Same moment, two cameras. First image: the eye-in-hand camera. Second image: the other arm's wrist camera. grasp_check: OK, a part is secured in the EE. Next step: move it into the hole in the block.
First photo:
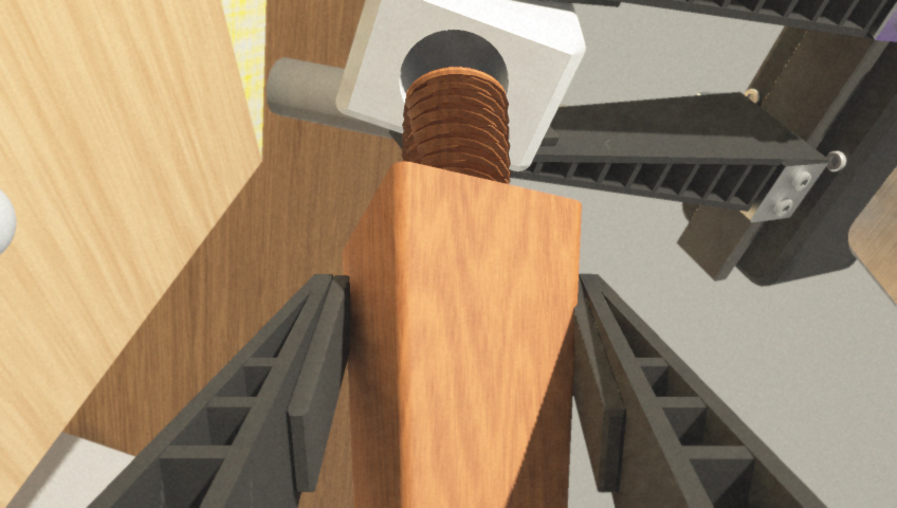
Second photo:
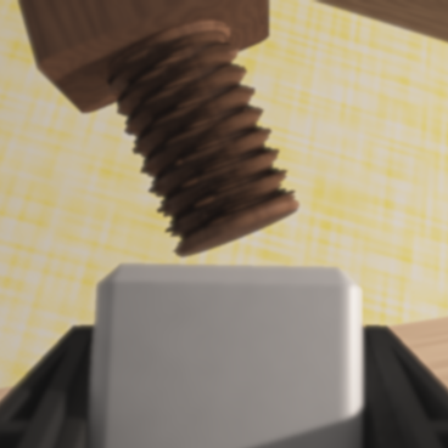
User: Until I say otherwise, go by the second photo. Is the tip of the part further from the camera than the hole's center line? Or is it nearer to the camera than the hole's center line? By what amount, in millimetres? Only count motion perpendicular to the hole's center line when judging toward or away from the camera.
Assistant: 0 mm
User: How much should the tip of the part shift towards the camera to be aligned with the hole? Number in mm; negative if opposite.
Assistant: 0
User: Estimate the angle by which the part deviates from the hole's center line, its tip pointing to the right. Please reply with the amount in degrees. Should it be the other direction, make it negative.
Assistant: +23.4
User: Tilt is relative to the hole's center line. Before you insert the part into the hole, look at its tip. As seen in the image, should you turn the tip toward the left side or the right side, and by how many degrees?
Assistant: The left side, 23.4 degrees
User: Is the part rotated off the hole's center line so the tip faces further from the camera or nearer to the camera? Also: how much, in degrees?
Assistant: 9.3 deg further
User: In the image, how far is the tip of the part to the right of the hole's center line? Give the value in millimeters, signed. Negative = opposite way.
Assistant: +1
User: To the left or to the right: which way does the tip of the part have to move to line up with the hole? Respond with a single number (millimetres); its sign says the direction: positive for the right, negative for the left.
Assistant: -1
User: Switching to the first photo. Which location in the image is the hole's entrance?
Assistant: (453, 82)
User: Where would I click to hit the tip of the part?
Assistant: (455, 100)
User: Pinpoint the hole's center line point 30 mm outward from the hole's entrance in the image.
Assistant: (448, 179)
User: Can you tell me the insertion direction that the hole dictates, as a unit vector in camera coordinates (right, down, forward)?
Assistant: [0.03, -0.59, 0.81]
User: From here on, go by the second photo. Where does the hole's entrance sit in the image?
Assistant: (233, 294)
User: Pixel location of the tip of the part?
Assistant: (239, 233)
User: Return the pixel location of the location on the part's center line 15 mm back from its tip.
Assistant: (190, 113)
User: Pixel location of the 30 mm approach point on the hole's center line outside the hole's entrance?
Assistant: (239, 50)
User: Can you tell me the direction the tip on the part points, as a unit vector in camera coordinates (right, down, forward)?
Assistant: [0.37, 0.93, -0.03]
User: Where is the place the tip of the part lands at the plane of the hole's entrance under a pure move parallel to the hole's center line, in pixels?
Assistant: (237, 294)
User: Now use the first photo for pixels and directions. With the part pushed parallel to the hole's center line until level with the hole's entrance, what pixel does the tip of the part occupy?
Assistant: (456, 80)
